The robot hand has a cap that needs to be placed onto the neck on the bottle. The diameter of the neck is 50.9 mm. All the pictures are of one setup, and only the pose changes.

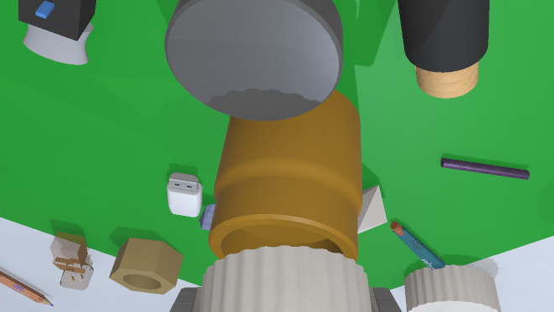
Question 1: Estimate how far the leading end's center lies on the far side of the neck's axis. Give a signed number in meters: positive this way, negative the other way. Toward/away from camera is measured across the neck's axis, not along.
0.007
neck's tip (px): (281, 254)
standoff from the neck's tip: 0.006 m

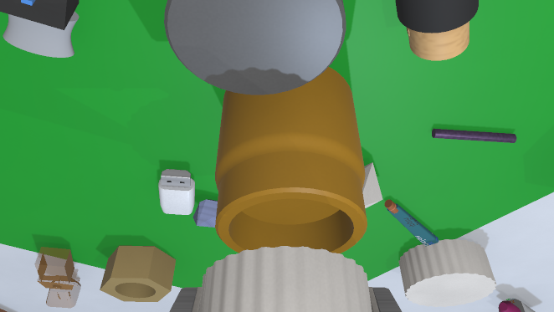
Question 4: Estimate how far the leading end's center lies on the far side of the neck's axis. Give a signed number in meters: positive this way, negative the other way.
0.014
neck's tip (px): (291, 231)
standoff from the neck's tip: 0.011 m

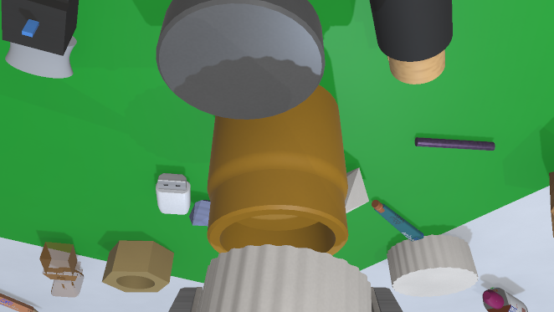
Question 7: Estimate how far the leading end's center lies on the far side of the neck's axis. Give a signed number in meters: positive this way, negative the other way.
0.000
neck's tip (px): (277, 241)
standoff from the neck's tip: 0.014 m

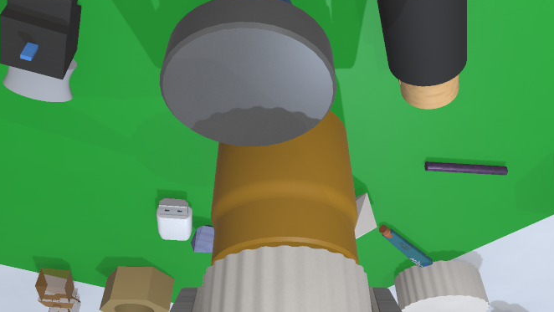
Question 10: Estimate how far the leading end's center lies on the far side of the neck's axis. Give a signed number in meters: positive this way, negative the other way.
0.000
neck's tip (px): (284, 273)
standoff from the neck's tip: 0.003 m
